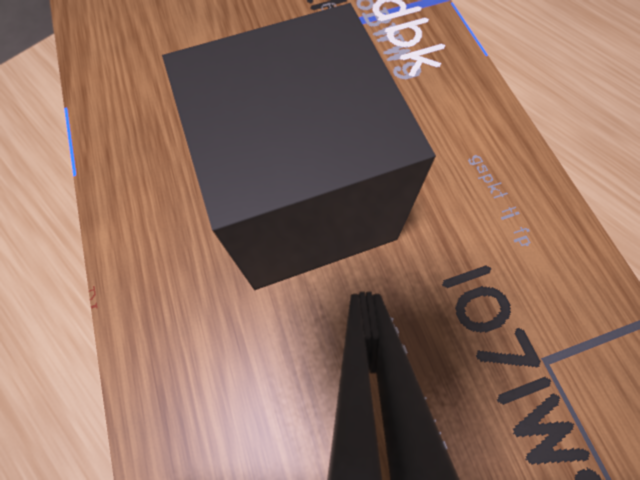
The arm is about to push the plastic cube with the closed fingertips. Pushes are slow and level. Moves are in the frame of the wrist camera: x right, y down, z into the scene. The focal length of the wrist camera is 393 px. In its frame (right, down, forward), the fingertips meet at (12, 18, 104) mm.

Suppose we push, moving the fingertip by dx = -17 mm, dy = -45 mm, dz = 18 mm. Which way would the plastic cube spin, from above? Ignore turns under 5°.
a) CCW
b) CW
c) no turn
c

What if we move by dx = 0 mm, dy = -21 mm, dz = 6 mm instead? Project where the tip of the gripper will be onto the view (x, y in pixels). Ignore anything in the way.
(362, 230)

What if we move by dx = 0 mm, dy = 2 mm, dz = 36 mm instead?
(353, 296)

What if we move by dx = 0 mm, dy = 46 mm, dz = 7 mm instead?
(361, 468)

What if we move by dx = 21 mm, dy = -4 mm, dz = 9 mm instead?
(433, 289)

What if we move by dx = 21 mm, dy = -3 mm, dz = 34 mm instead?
(414, 282)

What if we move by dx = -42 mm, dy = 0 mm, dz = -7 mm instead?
(199, 313)
